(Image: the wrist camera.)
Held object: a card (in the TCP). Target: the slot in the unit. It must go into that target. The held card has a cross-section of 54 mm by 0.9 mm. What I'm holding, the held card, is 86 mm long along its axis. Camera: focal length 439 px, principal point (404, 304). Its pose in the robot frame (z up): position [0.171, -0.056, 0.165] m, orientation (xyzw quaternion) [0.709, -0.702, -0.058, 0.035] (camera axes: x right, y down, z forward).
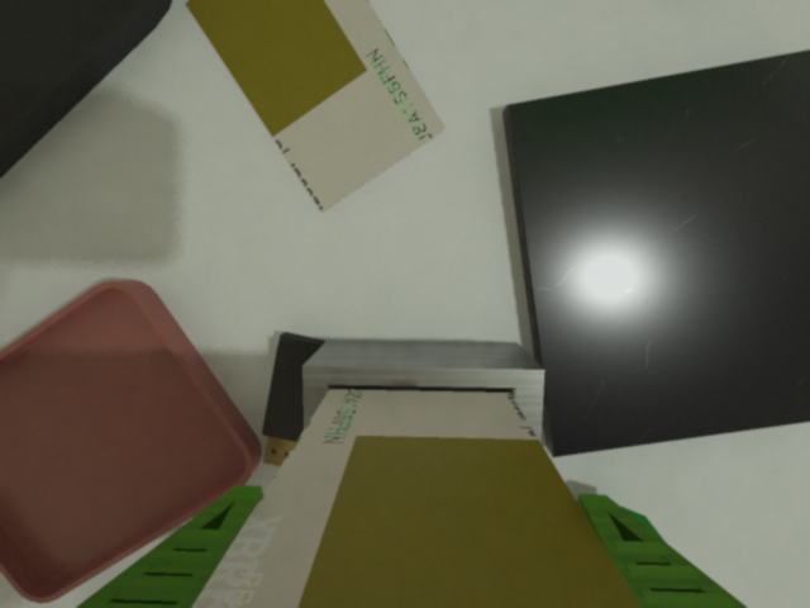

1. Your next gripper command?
It's lined up and straight, so slide it straight in.
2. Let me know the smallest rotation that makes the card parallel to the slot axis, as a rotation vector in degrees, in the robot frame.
[0, 0, 0]
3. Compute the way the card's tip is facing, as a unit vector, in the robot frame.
[0.00, 0.00, -1.00]
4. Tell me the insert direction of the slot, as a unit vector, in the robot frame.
[0.00, 0.00, -1.00]
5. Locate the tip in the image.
(419, 392)
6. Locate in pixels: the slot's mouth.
(419, 392)
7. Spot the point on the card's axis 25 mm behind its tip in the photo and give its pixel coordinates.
(419, 426)
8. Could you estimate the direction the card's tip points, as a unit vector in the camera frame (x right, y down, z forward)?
[0.04, -0.13, 0.99]
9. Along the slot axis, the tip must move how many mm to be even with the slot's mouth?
0.2 mm
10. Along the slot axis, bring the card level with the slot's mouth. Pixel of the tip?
(419, 392)
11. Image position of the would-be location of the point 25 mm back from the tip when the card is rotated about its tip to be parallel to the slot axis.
(419, 426)
